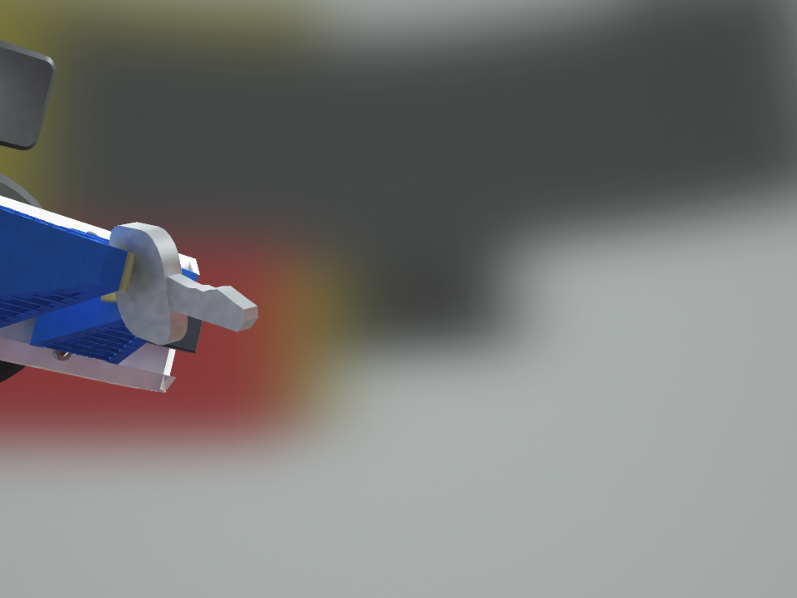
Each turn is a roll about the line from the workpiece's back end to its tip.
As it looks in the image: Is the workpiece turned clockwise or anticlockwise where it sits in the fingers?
Anticlockwise

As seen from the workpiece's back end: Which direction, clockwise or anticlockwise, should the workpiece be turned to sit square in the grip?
Anticlockwise

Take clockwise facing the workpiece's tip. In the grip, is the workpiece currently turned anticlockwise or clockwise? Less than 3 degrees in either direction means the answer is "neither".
Anticlockwise
